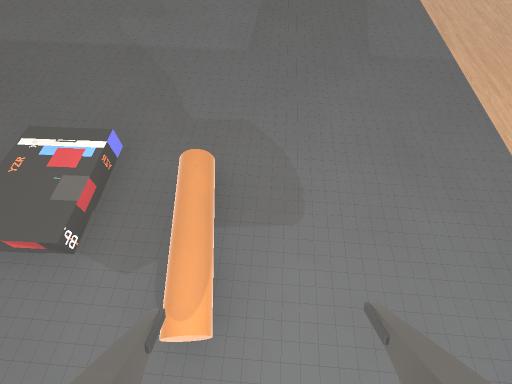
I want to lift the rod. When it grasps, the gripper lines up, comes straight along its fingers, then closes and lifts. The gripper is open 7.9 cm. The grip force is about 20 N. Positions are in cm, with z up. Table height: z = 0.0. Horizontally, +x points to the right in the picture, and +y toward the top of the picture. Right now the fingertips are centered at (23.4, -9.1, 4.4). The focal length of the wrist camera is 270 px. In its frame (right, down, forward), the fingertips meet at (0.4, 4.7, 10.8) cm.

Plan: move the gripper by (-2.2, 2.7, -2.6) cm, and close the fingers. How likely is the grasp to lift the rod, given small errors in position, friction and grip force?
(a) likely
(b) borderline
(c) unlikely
b

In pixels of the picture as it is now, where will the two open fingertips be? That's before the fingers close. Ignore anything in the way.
(146, 266) and (294, 262)

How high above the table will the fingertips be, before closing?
1.8 cm
